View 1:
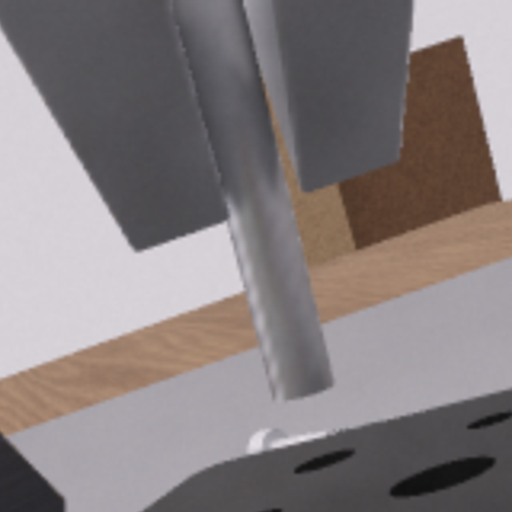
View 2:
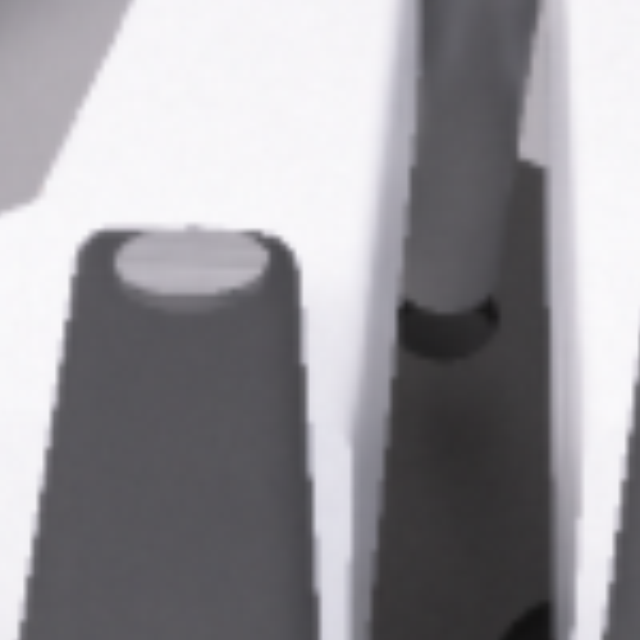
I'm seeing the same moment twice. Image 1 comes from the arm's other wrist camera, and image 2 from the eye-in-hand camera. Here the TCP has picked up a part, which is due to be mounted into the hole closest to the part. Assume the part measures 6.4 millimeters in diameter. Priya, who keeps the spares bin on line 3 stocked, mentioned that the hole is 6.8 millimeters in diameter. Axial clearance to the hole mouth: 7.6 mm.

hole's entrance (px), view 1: (324, 461)
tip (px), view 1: (304, 391)
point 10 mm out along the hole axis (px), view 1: (294, 365)
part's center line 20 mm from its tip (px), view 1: (250, 178)
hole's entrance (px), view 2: (443, 316)
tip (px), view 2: (445, 268)
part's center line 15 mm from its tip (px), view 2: (465, 109)
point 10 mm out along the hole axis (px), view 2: (445, 215)
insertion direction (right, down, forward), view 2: [-0.08, 0.67, 0.74]
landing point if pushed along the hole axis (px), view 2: (443, 344)
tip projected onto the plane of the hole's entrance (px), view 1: (327, 464)

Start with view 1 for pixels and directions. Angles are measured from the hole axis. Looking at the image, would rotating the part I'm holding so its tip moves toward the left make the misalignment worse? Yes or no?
Yes

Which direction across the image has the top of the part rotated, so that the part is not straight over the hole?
Right

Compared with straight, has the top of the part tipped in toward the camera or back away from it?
It has tipped 1.6 degrees in toward the camera.

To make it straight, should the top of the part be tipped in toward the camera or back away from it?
It should be tipped 1.6 degrees back away from the camera.

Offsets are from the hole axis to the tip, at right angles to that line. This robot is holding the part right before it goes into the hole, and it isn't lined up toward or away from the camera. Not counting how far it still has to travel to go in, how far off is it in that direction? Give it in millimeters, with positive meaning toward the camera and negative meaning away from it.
+2 mm

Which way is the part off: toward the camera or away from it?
Toward the camera, 2 mm.
